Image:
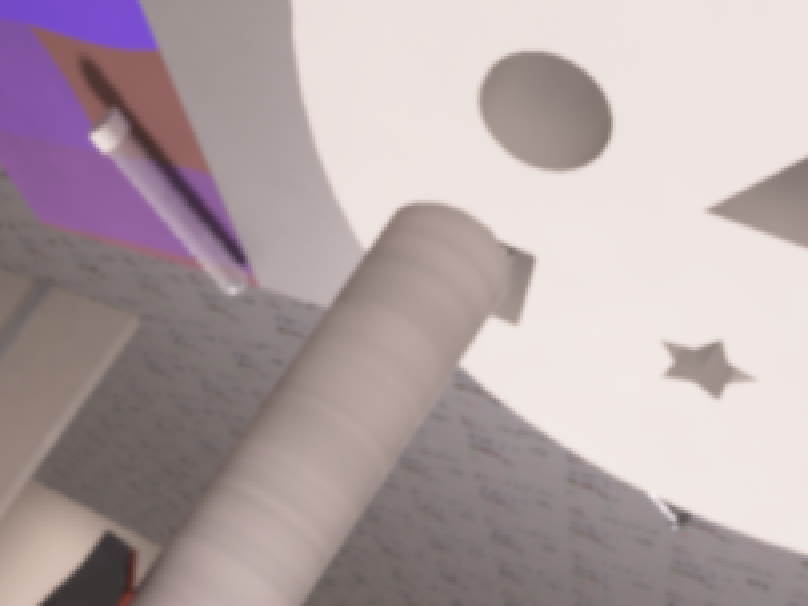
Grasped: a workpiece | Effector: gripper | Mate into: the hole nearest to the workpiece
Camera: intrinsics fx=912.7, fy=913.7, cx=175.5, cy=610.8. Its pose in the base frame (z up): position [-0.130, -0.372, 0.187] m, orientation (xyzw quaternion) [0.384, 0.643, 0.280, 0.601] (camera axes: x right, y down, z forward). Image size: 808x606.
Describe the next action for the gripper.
It's lined up and straight, so guide it straight in.
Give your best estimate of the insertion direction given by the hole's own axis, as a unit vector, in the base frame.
[0.00, 0.00, -1.00]
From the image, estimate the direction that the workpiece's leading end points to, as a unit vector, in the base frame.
[0.00, 0.00, -1.00]
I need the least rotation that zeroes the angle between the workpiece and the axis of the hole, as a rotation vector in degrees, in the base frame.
[0, 0, 0]
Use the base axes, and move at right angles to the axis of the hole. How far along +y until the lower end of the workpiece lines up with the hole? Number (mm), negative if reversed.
+0.1
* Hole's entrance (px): (543, 114)
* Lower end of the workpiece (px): (451, 249)
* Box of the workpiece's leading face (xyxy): [397, 201, 509, 293]
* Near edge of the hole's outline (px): (577, 64)
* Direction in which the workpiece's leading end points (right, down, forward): [0.56, -0.82, 0.12]
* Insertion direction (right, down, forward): [0.56, -0.82, 0.12]
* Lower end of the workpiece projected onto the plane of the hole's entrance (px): (543, 113)
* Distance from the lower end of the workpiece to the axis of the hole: 0.1 mm
